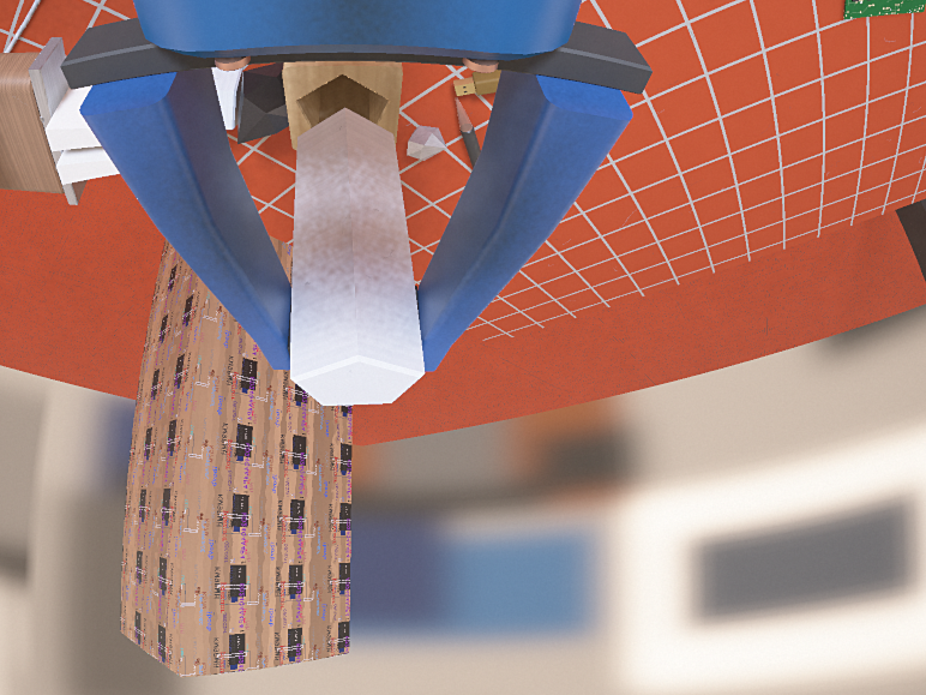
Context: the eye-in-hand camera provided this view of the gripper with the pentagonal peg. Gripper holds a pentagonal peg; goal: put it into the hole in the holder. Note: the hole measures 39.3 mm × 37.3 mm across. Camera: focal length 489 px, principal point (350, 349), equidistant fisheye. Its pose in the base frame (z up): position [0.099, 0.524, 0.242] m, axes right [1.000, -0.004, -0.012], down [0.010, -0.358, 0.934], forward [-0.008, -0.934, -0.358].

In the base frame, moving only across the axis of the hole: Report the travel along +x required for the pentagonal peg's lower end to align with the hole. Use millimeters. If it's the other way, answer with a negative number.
-1
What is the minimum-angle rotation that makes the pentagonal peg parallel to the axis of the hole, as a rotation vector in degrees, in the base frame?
[5, -3, 0]
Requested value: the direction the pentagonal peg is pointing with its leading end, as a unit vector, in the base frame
[-0.05, -0.08, -1.00]
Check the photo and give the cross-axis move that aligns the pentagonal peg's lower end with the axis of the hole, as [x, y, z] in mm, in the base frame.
[-1.5, 1.4, 0.0]
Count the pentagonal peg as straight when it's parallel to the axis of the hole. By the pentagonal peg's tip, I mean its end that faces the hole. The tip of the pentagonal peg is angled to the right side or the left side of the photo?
It is angled to the left side.
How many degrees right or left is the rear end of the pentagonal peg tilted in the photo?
2.8° right.
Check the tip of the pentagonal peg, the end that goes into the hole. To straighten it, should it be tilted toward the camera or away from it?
Toward the camera
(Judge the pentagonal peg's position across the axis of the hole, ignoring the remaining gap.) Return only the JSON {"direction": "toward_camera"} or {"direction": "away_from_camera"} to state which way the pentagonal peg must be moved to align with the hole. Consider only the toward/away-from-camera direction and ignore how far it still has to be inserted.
{"direction": "toward_camera"}
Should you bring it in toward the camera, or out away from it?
In toward the camera
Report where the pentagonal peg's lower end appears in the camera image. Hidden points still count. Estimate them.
(345, 144)
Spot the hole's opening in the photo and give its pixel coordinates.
(343, 111)
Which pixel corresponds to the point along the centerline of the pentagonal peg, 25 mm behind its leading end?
(347, 186)
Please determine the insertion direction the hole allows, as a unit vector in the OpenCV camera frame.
[0.01, -0.93, 0.36]
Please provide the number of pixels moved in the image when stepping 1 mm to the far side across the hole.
1.7
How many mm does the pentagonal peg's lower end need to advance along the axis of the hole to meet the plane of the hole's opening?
20 mm
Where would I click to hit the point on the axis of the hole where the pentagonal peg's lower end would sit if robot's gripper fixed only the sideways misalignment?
(342, 142)
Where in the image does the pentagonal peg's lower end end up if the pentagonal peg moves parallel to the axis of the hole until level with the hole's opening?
(346, 113)
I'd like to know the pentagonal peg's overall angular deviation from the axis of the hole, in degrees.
5.5
